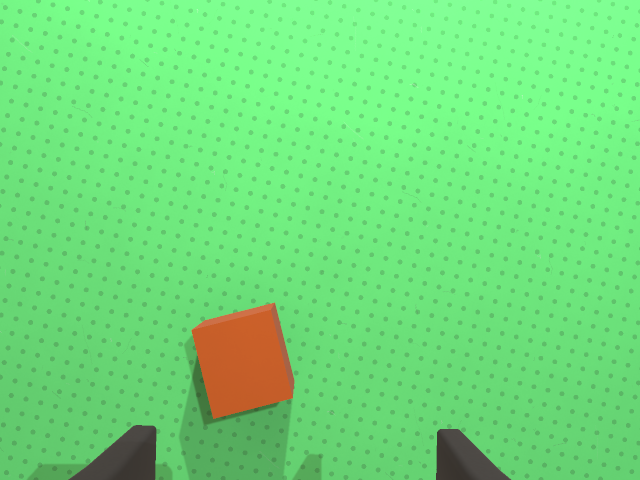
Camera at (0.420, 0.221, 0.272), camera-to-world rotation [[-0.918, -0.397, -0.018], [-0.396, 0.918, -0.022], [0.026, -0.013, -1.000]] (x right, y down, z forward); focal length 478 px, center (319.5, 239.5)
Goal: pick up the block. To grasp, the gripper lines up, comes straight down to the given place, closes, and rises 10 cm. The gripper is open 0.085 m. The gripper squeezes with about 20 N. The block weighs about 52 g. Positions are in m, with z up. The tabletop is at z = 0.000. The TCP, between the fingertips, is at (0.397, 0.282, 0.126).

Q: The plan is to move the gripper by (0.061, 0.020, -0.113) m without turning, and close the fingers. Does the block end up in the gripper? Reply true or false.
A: false

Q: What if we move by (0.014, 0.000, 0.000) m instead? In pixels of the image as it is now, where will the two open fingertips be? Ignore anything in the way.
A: (114, 440) and (395, 443)
